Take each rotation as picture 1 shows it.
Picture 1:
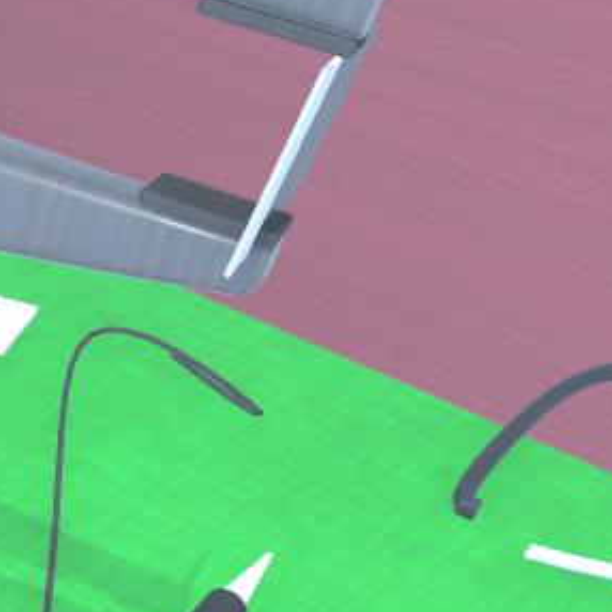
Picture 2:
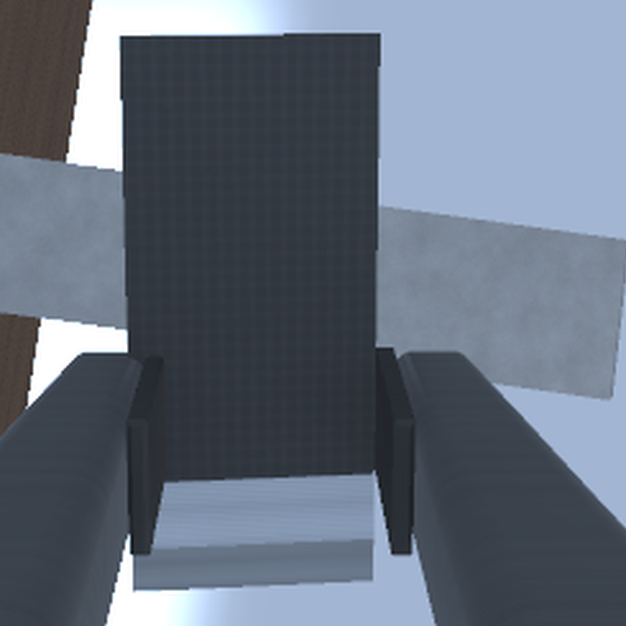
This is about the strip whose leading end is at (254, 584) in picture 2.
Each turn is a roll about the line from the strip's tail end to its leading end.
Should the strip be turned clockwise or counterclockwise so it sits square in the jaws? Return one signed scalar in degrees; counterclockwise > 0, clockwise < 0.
5.1
